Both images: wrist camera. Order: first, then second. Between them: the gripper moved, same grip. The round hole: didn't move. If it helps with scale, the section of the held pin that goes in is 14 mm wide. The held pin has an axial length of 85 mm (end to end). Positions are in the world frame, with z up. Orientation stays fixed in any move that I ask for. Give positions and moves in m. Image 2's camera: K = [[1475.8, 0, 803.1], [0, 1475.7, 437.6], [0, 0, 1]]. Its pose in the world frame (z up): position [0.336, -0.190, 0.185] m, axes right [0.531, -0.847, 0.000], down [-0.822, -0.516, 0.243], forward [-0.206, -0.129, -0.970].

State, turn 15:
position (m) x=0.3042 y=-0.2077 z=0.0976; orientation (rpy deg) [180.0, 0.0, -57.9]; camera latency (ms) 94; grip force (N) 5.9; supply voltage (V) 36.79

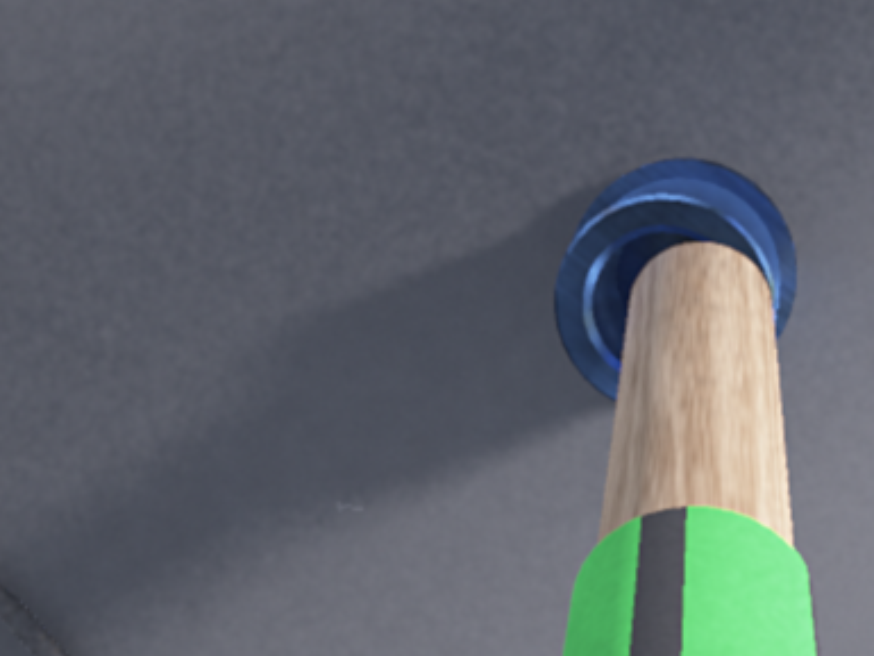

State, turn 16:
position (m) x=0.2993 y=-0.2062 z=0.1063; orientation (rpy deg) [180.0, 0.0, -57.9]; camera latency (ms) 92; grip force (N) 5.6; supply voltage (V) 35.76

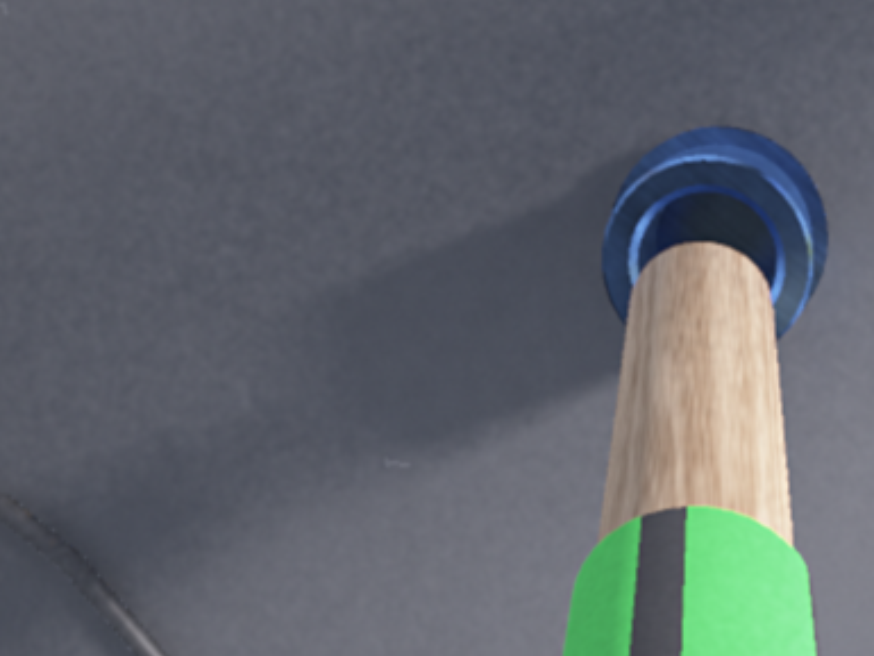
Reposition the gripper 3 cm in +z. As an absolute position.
x=0.2993 y=-0.2062 z=0.1363

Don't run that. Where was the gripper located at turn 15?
x=0.3042 y=-0.2077 z=0.0976
